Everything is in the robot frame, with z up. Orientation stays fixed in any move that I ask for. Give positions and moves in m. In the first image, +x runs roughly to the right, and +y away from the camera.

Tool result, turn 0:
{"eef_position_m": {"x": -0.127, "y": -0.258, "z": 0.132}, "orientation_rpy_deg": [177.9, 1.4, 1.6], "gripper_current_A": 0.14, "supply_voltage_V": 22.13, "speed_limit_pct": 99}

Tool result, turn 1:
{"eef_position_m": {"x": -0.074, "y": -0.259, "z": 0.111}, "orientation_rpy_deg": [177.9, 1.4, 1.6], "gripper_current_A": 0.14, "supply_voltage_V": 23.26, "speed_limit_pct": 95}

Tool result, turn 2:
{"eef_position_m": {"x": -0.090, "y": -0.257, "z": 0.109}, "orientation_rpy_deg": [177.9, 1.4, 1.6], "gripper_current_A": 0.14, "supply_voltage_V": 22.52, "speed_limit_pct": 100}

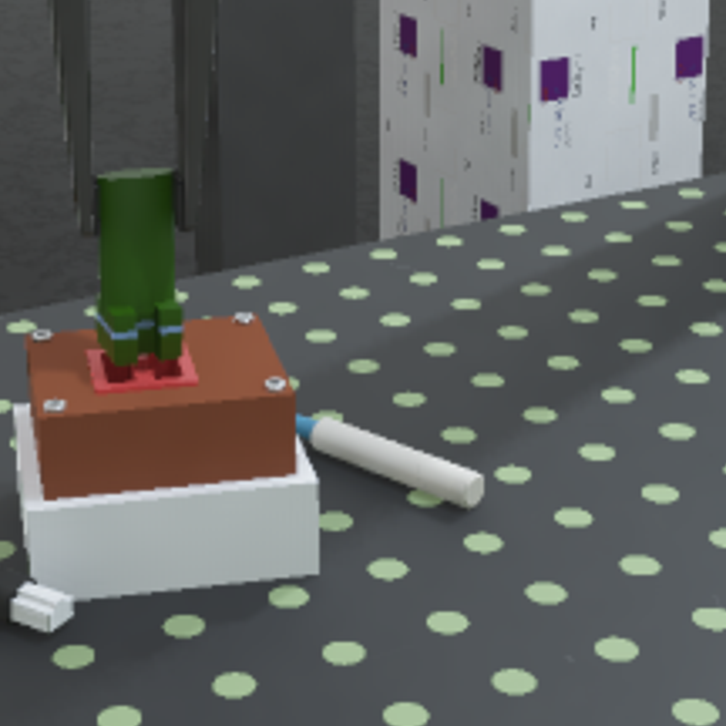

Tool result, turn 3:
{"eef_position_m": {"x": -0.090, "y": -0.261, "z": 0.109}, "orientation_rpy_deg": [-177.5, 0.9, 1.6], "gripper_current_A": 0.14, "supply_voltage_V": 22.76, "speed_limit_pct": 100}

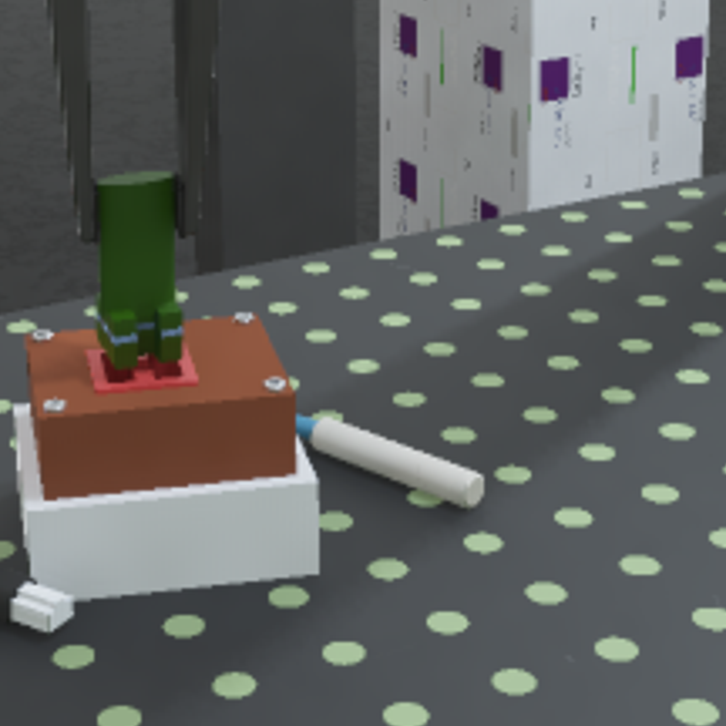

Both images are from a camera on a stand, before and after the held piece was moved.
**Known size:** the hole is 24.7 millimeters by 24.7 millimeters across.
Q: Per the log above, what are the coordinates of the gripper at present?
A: {"x": -0.090, "y": -0.261, "z": 0.109}
